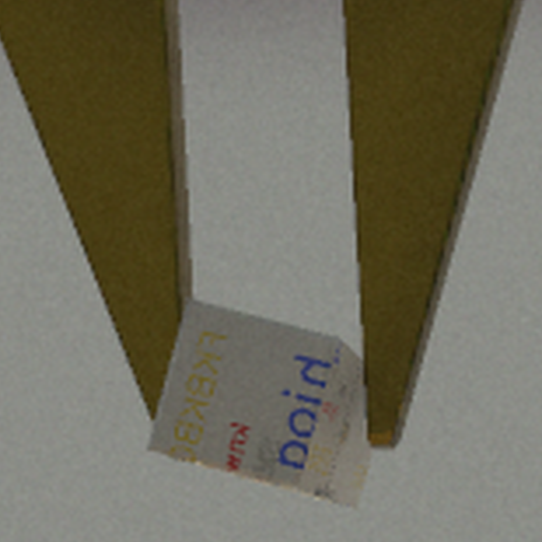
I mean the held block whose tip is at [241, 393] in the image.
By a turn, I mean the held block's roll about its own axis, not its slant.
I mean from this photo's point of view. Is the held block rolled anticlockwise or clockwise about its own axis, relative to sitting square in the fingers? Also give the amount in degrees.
18° clockwise
